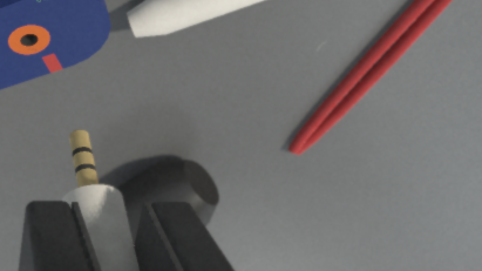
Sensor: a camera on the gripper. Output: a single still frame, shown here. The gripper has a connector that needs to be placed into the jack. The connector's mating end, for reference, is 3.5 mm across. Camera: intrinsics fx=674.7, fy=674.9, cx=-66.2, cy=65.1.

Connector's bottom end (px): [78, 133]
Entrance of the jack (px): [29, 40]
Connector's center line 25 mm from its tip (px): [103, 262]
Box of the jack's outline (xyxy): [20, 33, 38, 46]
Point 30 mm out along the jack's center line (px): [47, 158]
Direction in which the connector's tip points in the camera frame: [-0.02, -0.74, 0.67]
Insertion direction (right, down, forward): [-0.01, -0.74, 0.67]
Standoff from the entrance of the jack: 26 mm
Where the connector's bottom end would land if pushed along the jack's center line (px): [58, 31]
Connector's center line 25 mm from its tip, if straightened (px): [103, 262]
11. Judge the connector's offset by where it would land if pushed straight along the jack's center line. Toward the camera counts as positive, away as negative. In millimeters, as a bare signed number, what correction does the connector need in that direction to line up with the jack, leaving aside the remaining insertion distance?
-1
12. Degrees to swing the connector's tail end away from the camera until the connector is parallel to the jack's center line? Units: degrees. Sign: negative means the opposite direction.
0
